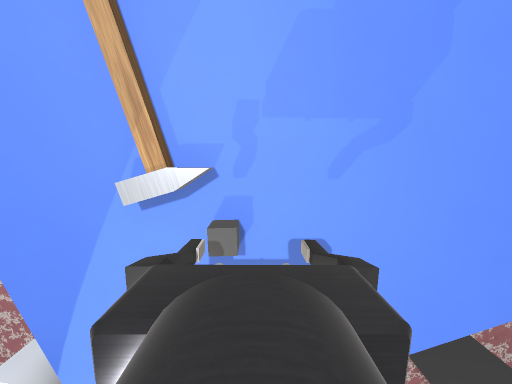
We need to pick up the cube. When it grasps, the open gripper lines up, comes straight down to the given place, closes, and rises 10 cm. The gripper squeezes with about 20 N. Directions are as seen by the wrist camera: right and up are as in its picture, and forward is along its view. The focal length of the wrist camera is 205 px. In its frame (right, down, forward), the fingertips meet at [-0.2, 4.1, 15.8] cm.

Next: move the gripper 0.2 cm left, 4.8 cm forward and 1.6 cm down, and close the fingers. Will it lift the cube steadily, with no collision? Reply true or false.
false

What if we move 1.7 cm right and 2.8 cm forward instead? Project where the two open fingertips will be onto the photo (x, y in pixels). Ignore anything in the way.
[231, 237] and [312, 237]

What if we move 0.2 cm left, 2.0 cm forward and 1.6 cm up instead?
[208, 221] and [293, 221]

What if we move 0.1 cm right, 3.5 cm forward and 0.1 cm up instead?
[215, 234] and [293, 235]

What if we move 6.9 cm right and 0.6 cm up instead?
[294, 237] and [390, 237]

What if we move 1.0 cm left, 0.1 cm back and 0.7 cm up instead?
[191, 236] and [287, 237]

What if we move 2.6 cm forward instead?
[212, 237] and [294, 238]

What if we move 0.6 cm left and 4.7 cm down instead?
[197, 305] and [293, 306]

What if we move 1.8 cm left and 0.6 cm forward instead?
[184, 243] and [277, 244]
